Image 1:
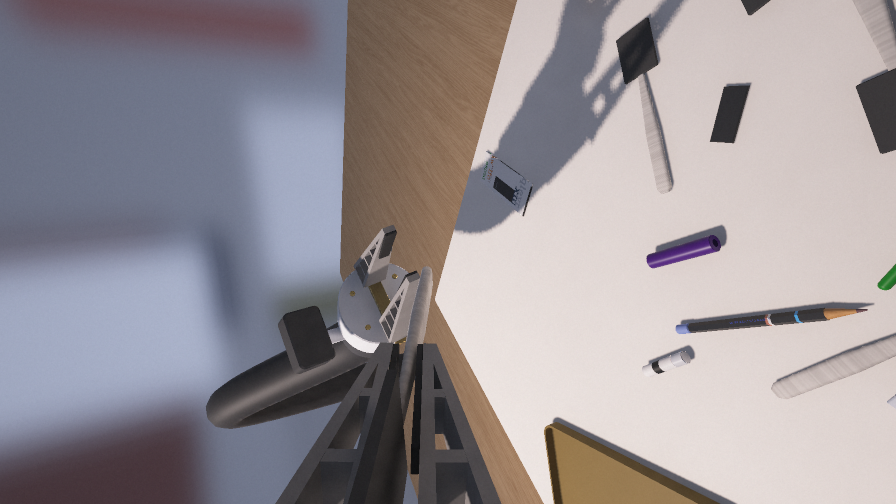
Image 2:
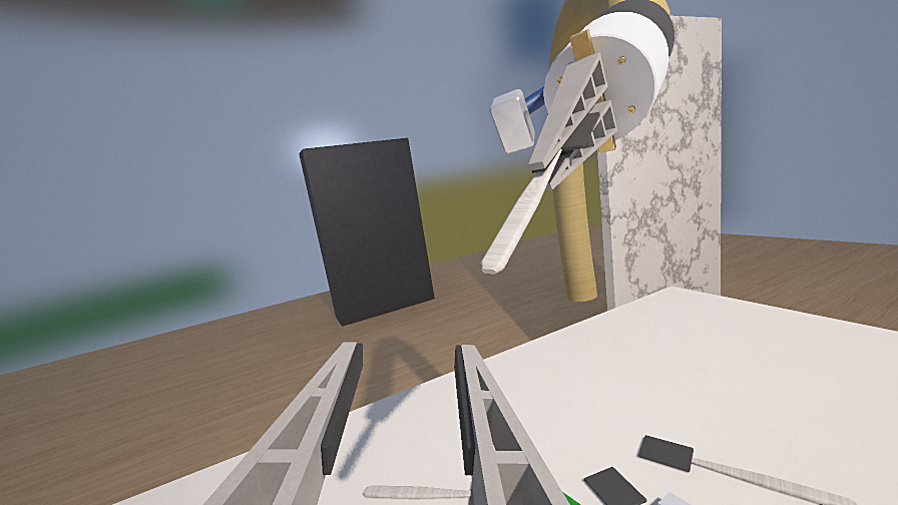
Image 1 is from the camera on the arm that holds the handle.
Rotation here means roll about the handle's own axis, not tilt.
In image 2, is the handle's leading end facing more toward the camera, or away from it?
toward
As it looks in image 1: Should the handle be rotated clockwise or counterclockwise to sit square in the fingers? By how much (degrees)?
5° clockwise
